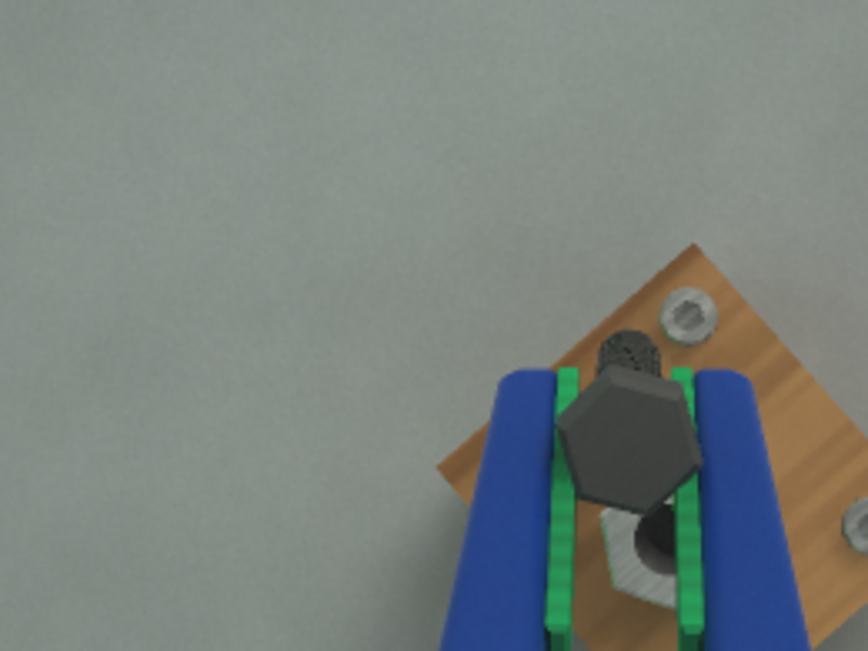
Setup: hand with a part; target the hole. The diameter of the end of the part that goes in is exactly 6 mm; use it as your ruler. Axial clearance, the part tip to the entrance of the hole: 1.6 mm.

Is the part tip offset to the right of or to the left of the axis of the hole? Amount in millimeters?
left, 4 mm

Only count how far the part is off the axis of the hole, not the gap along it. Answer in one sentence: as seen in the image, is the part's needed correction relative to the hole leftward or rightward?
Its needed correction is rightward.

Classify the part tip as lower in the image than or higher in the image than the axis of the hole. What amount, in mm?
higher, 17 mm

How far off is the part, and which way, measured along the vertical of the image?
17 mm toward the top

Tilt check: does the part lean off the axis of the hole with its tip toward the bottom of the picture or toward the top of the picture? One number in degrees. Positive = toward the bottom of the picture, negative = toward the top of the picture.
-11

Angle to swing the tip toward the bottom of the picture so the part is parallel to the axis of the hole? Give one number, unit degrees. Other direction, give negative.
+11

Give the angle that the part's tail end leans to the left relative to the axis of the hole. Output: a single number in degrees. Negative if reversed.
-3

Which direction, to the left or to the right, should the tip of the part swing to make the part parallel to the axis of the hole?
right
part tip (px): [628, 358]
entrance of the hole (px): [670, 539]
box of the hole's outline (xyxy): [634, 503, 706, 576]
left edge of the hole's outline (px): [633, 539]
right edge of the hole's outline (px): [706, 539]
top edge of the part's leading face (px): [628, 328]
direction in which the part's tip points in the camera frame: [0.02, -0.14, 0.99]
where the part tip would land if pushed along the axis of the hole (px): [629, 359]
